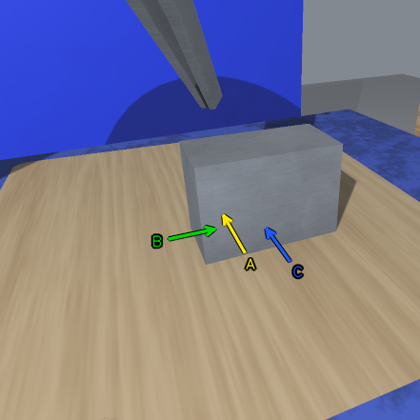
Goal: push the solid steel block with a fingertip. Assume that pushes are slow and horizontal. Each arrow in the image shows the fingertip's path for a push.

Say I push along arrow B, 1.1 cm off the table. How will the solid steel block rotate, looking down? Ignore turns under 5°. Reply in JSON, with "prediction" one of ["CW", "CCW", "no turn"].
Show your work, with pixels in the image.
The push goes from (169, 238) to (214, 229).
In the image, it goes mostly right.
The center of mass is at (261, 188). Projected to the push's height, it's at (262, 218).
The push's line passes through the center of mass.
Pushing right, through the center of mass, slides it with almost no turn.
Answer: {"prediction": "no turn"}
